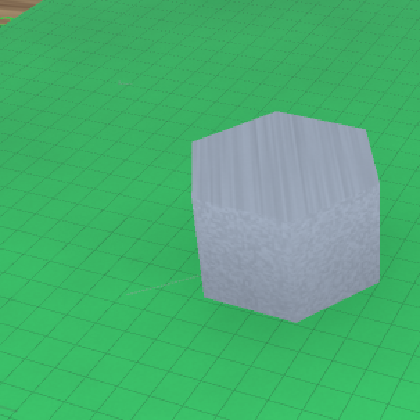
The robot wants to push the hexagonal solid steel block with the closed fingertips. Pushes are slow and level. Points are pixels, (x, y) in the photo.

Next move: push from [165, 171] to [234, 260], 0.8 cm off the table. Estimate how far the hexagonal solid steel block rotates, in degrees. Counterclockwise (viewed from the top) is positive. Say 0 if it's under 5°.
43
